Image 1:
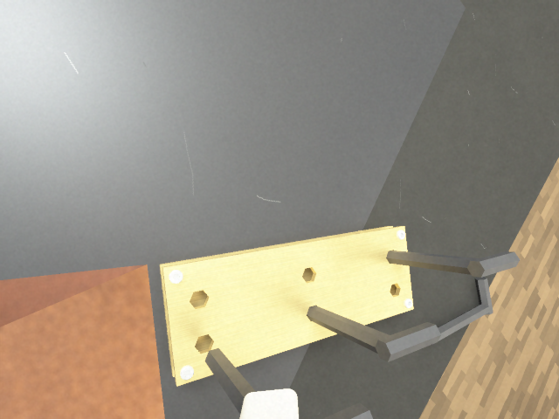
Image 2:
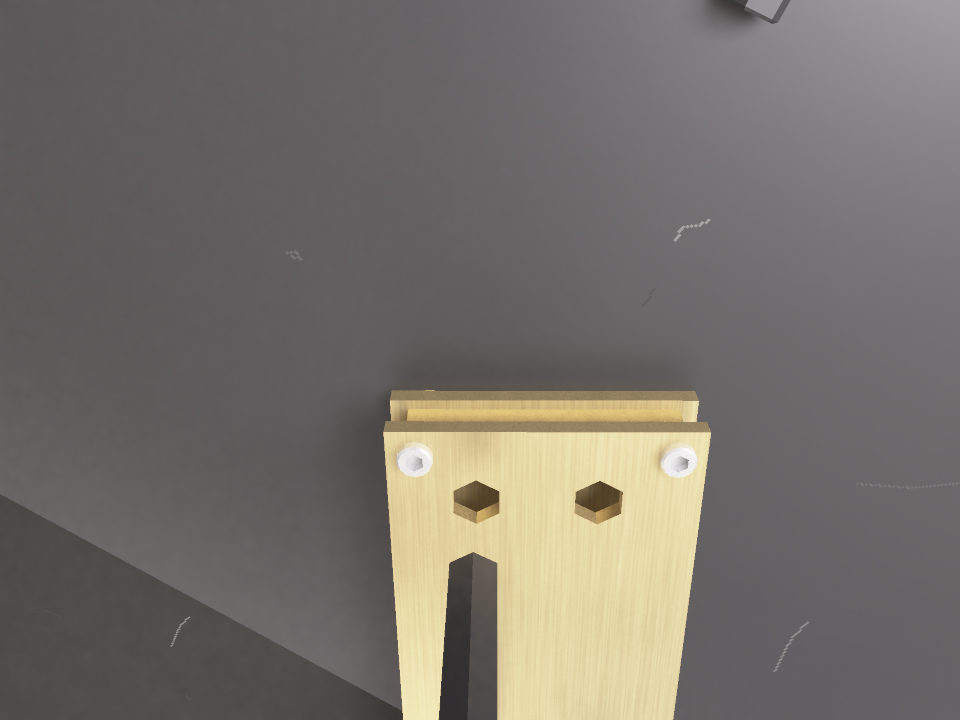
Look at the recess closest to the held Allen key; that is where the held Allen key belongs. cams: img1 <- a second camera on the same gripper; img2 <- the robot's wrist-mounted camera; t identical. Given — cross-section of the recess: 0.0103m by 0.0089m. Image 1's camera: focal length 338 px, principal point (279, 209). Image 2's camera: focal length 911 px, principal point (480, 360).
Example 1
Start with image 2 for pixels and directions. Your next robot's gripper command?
It's lined up and straight, so guide it straight in.
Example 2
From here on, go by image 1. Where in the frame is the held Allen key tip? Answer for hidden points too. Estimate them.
(214, 357)
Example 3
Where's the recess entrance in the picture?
(204, 344)
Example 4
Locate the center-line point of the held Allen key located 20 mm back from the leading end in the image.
(227, 374)
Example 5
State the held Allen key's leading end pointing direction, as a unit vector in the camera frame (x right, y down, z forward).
[-0.44, 0.04, 0.90]
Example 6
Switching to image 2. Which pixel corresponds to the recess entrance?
(476, 502)
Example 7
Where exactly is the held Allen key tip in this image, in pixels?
(473, 571)
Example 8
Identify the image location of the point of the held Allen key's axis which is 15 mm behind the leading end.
(471, 636)
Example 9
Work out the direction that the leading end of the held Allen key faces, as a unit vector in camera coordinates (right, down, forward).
[0.02, -0.47, 0.88]
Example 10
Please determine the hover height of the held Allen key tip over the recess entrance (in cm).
1.9
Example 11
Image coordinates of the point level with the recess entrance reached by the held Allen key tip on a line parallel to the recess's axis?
(475, 502)
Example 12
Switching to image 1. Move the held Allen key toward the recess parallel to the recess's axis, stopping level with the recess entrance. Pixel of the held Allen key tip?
(204, 344)
